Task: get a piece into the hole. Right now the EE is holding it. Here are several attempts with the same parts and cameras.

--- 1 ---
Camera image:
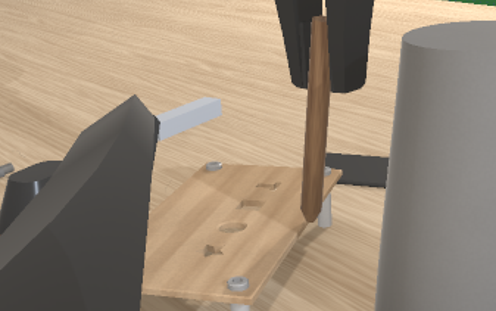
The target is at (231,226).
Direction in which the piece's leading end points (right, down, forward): [-0.02, 0.89, 0.45]

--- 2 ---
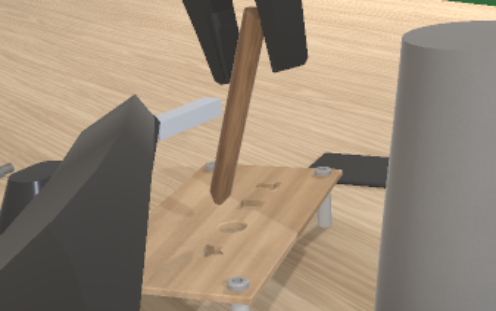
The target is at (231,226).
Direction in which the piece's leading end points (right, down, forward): [-0.16, 0.78, 0.60]

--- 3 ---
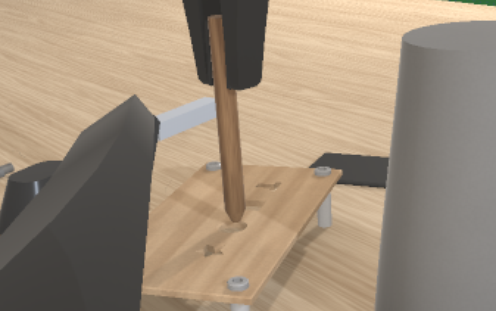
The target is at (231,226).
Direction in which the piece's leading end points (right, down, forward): [0.08, 0.94, 0.34]

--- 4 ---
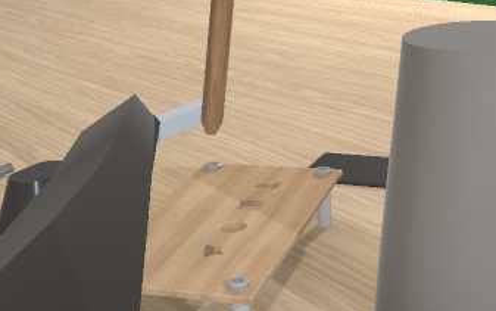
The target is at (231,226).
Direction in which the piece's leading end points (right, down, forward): [-0.09, 0.95, 0.29]

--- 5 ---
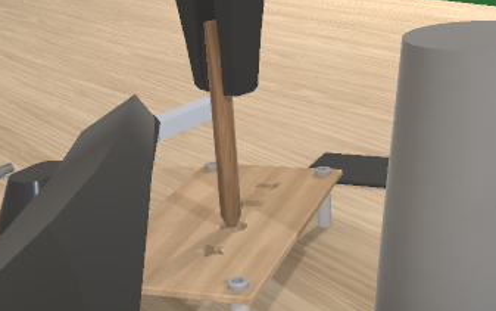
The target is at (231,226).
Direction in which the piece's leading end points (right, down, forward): [0.08, 0.93, 0.36]

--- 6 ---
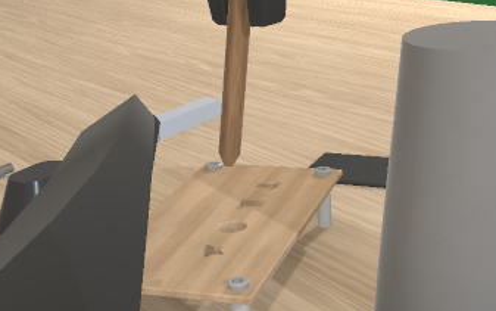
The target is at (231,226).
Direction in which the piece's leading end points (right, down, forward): [-0.07, 0.91, 0.42]

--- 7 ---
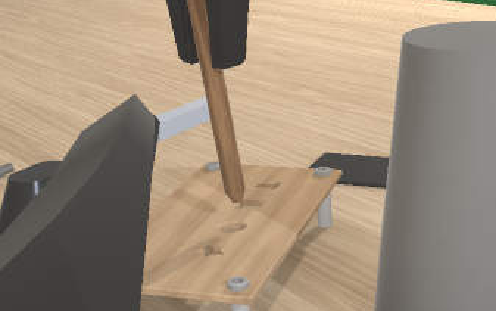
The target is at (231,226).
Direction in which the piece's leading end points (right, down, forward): [0.19, 0.96, 0.22]

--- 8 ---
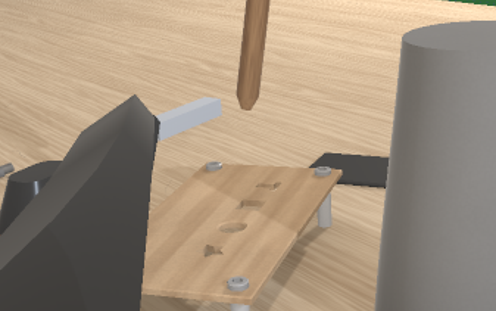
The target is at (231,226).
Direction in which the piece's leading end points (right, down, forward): [-0.10, 0.95, 0.31]
